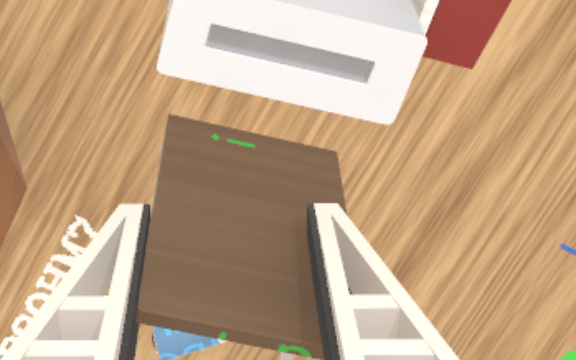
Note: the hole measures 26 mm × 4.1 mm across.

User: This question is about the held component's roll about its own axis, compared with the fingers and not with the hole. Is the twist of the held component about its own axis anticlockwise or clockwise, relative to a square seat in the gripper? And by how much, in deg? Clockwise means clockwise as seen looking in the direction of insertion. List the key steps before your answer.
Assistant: Across its leading end, its midline runs from (167, 118) to (334, 156)
Square in the fingers, that would run from (165, 136) to (338, 138)
So it's rolled about 15° clockwise
Answer: Clockwise, 15°
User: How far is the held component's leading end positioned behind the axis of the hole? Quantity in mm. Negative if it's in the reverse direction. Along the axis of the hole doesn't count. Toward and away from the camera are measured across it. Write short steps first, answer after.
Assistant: Leading end at (251, 137), hole at (290, 55)
Gap along the axis ≈ 15.1 mm
Pushed straight in, it lands at (251, 76)
Its miss has a component of 20.1 px away from the viewer
Scale that way ≈ 5.47 px/mm
Offset = 20.1 / 5.47 = 3.7 mm
Answer: 3.7
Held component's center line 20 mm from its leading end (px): (252, 248)
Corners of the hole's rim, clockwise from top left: (211, 24), (375, 62), (366, 84), (205, 47)
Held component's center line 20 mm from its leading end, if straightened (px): (252, 248)
